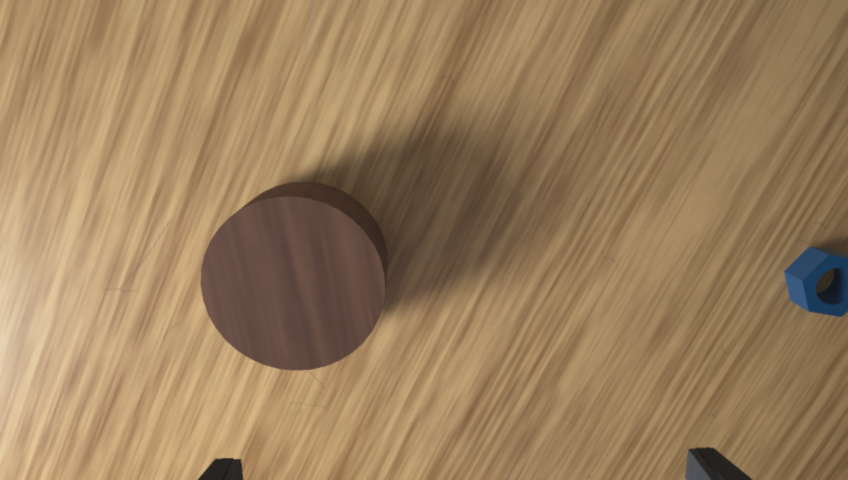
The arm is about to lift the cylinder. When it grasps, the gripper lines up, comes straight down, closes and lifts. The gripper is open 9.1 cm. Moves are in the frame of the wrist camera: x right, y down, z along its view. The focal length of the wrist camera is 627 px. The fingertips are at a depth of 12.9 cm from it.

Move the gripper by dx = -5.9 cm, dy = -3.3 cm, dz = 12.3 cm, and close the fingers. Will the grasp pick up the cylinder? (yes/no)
yes

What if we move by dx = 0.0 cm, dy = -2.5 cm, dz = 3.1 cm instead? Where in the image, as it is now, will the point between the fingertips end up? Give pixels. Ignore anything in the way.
[457, 324]

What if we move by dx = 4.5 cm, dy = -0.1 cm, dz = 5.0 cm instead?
[613, 400]

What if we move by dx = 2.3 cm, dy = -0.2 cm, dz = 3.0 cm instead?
[548, 417]

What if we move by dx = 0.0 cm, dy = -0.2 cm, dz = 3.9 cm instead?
[456, 406]

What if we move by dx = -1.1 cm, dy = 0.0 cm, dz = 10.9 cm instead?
[417, 363]
